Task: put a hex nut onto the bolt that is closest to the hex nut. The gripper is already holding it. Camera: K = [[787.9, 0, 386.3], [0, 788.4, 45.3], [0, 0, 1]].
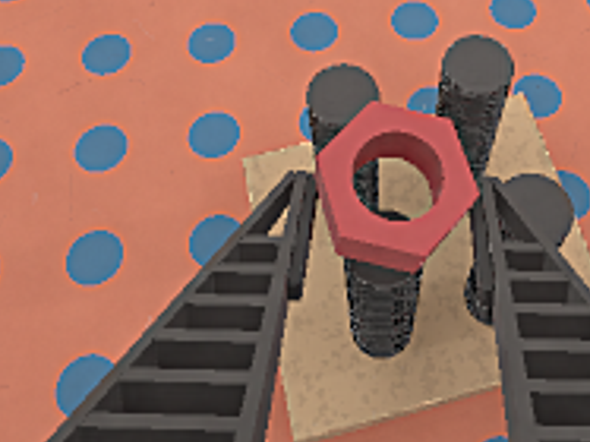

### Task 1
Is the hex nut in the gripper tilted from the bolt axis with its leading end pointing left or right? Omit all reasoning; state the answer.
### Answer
Left
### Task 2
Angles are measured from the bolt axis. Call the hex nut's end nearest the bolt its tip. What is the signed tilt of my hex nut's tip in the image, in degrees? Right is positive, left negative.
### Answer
-6°
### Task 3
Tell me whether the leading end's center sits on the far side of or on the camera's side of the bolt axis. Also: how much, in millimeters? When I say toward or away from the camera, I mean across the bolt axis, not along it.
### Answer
Far side, 8 mm
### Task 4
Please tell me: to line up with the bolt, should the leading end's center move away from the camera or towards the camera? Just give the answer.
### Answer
Towards
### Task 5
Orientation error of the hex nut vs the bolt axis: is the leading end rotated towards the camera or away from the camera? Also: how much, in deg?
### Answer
Away, 5°
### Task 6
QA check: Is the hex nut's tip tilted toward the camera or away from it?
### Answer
The tip is tilted 5° away from the camera.
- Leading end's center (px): (389,198)
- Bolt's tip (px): (384,247)
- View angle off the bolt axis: 19°
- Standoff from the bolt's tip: 4 mm
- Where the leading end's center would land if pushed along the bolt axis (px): (388,205)
